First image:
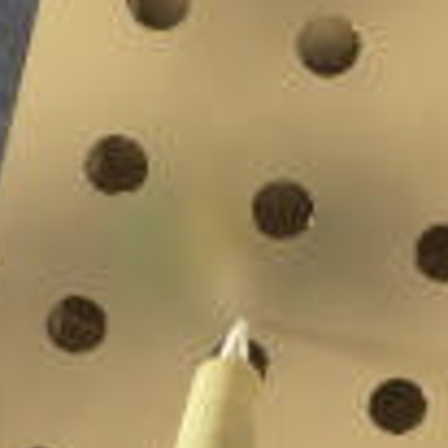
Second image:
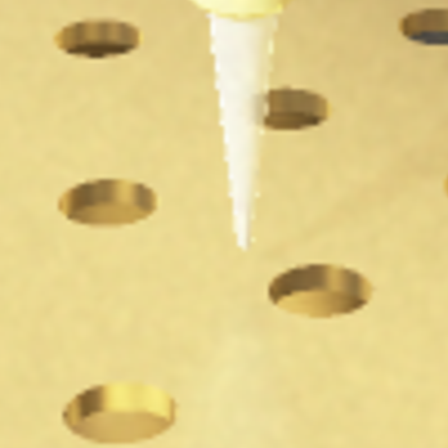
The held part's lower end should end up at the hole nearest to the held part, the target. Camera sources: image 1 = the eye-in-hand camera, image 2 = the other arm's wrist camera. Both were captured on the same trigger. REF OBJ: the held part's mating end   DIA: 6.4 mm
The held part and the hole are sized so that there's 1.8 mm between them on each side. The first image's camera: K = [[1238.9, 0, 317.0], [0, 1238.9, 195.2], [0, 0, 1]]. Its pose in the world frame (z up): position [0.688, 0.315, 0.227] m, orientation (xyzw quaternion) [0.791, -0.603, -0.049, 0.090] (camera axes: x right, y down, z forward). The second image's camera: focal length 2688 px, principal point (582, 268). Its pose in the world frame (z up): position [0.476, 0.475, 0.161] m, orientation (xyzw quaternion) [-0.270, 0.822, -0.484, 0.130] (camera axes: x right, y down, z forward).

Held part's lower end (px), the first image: (241, 324)
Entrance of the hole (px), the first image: (239, 366)
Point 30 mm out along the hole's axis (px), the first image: (232, 436)
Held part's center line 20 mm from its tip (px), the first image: (232, 368)
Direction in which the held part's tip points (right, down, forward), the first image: [0.00, -0.23, 0.97]
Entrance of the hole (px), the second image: (320, 290)
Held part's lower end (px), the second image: (244, 246)
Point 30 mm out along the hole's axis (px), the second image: (320, 5)
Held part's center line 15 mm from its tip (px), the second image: (243, 110)
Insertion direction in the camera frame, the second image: [-0.05, 0.87, 0.50]
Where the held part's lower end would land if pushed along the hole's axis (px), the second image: (245, 270)
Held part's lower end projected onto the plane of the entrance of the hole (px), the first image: (241, 319)
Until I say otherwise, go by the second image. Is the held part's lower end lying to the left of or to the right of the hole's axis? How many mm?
7 mm left
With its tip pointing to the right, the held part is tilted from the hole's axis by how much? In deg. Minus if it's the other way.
0
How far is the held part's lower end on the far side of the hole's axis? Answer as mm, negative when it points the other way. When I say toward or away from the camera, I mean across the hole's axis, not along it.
4
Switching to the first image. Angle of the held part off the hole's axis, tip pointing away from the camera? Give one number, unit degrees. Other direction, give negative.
-2
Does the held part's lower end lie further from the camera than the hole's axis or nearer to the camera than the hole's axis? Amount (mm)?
8 mm nearer
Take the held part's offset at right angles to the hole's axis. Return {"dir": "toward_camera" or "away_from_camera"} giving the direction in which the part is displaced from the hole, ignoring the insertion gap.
{"dir": "toward_camera"}
